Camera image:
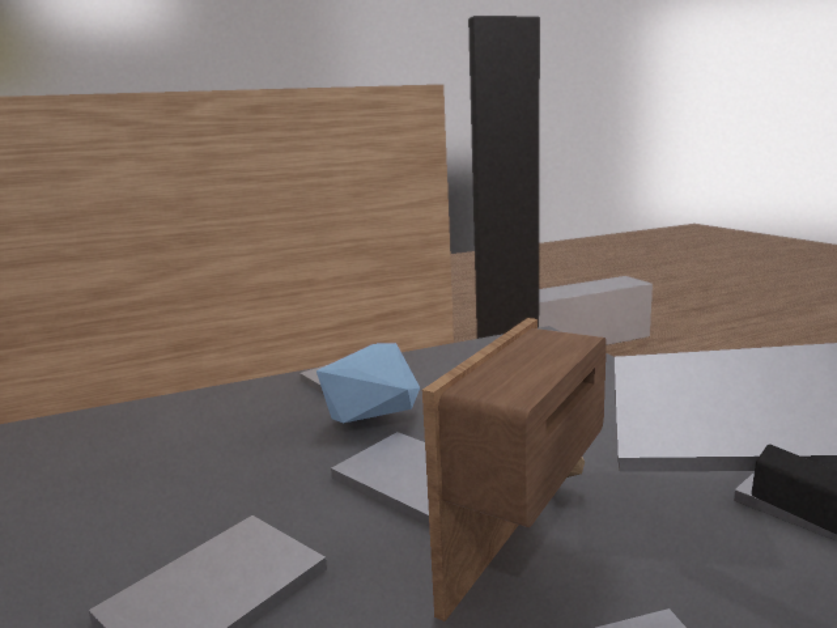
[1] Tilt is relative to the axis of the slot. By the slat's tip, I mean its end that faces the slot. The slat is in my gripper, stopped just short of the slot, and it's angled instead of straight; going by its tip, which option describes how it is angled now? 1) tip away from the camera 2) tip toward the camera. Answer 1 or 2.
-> 2

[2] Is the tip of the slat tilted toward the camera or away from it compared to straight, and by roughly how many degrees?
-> Toward the camera, 11°

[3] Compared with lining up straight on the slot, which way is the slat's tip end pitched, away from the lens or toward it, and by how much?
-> Toward the lens, 11°

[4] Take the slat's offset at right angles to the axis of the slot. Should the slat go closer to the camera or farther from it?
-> Farther

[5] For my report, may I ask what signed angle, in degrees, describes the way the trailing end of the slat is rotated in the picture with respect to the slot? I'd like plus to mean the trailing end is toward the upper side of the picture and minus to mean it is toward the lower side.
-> +13°
